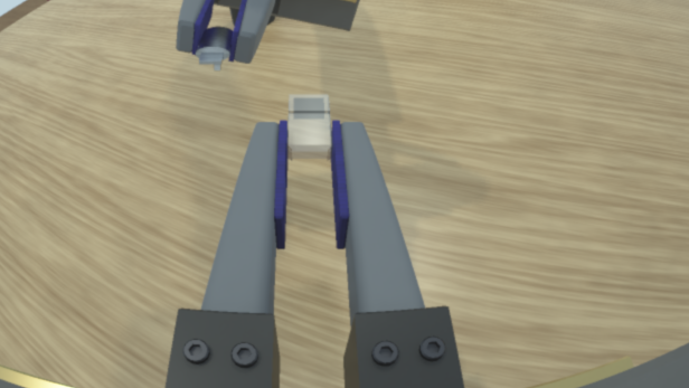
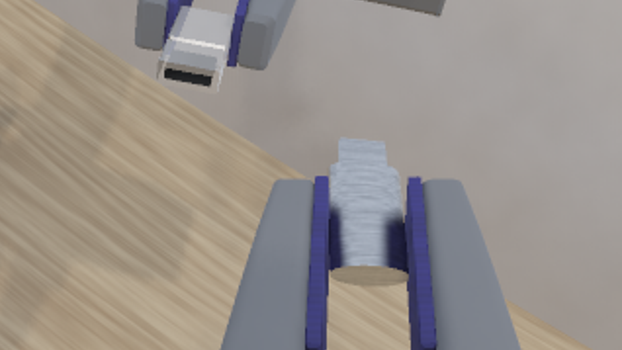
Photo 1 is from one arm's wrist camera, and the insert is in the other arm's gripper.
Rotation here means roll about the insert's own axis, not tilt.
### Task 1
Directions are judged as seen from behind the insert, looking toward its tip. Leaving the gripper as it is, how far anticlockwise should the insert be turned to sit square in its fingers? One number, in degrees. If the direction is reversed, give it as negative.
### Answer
10
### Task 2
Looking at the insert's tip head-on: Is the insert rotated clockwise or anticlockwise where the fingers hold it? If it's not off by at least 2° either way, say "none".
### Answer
Anticlockwise
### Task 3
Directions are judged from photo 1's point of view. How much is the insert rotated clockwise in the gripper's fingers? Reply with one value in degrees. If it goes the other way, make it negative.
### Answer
-10
